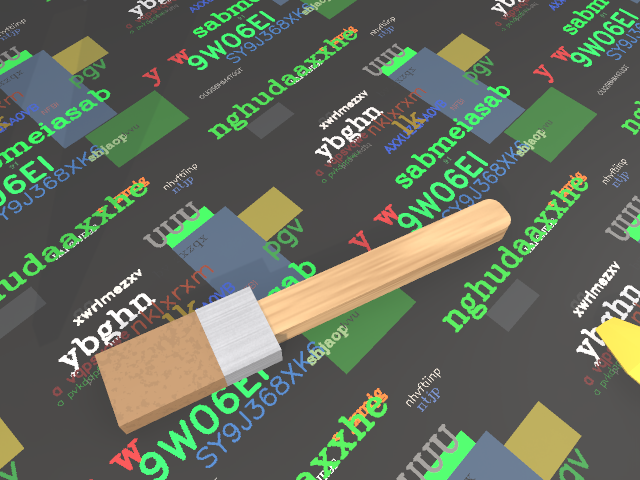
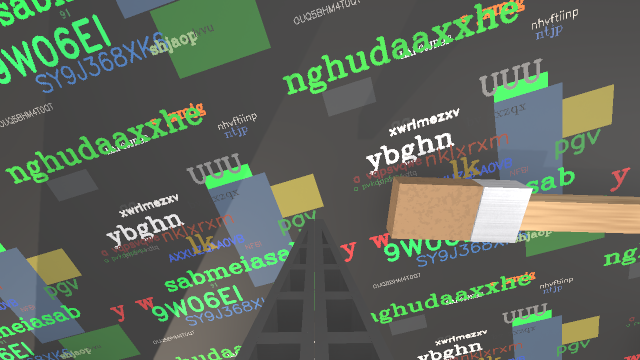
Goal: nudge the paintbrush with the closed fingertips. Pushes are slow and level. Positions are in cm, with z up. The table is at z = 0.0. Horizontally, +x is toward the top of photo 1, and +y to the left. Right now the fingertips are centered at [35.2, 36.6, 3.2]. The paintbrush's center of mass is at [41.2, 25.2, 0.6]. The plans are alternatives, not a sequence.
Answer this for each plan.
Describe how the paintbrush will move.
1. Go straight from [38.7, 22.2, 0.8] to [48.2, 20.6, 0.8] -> It slides, and turns counterclockwise by about 25° (seen from above).
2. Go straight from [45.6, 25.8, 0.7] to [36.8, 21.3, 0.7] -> It slides, and turns clockwise by about 40° (seen from above).
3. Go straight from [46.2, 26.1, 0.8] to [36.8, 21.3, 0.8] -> It slides, and turns clockwise by about 40° (seen from above).
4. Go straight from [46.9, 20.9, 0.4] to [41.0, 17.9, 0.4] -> It slides, and turns clockwise by about 25° (seen from above).
